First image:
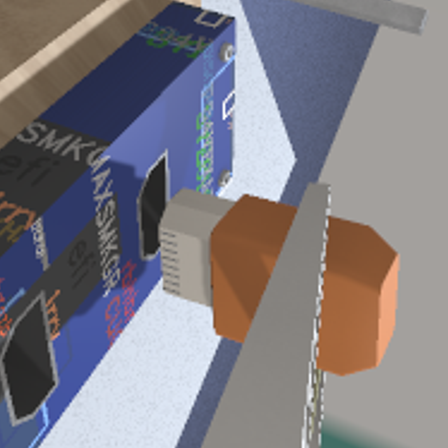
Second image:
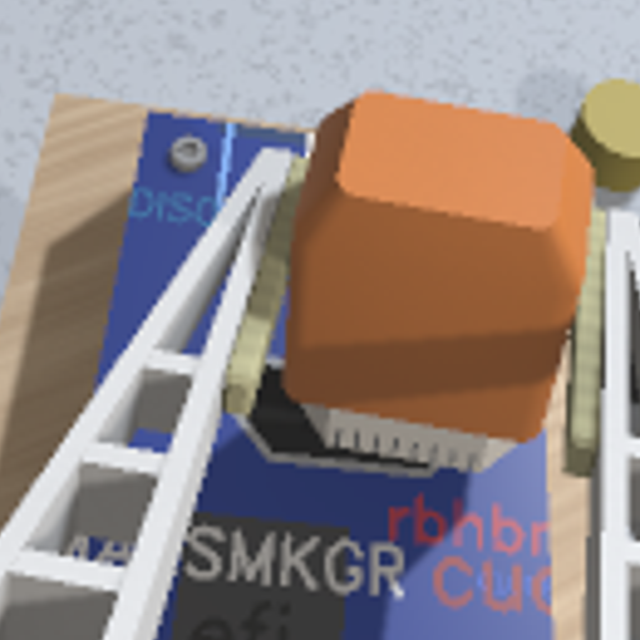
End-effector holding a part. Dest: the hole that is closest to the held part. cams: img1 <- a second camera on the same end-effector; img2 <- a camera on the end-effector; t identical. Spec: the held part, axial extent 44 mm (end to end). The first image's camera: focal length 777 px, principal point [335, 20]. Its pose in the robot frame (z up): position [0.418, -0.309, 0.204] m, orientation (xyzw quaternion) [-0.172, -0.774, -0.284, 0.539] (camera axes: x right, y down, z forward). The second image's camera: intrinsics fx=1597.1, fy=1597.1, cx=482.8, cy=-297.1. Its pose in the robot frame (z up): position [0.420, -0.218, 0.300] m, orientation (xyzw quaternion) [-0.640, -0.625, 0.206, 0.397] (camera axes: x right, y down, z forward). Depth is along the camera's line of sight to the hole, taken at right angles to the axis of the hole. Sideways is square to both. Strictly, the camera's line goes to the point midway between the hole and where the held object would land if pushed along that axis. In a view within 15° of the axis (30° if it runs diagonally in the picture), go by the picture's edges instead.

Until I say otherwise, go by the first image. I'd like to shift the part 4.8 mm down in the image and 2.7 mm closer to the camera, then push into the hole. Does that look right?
Not yet. That move goes the wrong way. Tilt the part's tail end 3.6 degrees down in the image and 6.2 degrees farther from the camera, pivoting on its tip. Twist it 7.7 degrees counterclockwise, as seen from its tail end. Shift the part 4.8 mm up in the image and 2.7 mm closer to the camera. Then guide it straight in.
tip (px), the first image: [172, 246]
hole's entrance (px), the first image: [154, 212]
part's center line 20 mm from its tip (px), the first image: [264, 273]
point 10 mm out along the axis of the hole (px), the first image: [199, 228]
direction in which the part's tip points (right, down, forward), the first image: [-0.93, -0.16, 0.34]
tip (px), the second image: [410, 417]
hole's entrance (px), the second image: [351, 417]
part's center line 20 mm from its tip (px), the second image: [427, 312]
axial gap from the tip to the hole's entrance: 5.3 mm
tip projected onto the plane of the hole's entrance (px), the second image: [399, 442]
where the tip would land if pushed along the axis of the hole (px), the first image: [149, 237]
